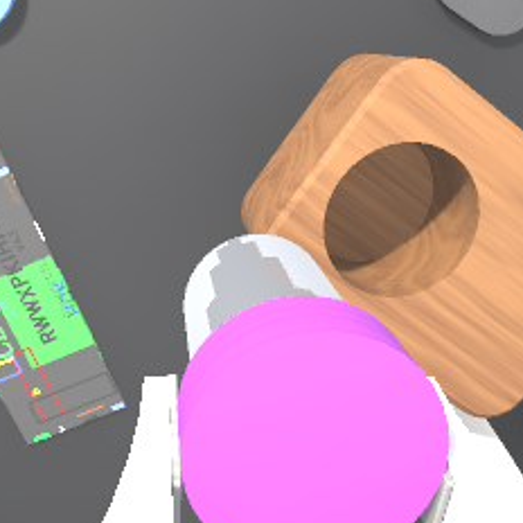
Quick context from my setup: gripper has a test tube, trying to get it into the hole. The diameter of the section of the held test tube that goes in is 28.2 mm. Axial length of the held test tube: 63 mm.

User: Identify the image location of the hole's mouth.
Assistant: [401, 222]

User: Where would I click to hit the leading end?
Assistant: [254, 303]

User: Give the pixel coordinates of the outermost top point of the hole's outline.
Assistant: [411, 141]

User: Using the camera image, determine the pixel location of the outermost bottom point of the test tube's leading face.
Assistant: [251, 362]

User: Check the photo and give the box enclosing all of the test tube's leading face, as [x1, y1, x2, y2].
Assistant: [191, 240, 318, 362]

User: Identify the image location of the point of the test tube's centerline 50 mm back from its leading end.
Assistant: [296, 412]

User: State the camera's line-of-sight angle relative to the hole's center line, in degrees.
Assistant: 21 degrees

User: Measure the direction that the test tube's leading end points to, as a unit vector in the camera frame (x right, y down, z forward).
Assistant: [0.00, -0.41, 0.91]

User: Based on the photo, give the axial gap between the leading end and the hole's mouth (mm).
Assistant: 3.9 mm

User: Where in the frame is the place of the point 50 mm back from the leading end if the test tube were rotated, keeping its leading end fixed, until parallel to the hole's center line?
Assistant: [296, 412]

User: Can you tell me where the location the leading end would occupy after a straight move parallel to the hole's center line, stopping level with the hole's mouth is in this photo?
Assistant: [252, 297]

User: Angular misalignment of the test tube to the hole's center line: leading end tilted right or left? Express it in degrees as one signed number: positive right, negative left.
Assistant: 0

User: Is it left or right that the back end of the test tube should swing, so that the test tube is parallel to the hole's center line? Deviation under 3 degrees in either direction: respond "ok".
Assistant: ok

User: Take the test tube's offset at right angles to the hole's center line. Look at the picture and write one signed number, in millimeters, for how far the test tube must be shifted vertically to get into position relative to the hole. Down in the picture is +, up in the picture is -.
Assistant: -15.2 mm

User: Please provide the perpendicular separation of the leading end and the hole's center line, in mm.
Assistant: 32.1 mm
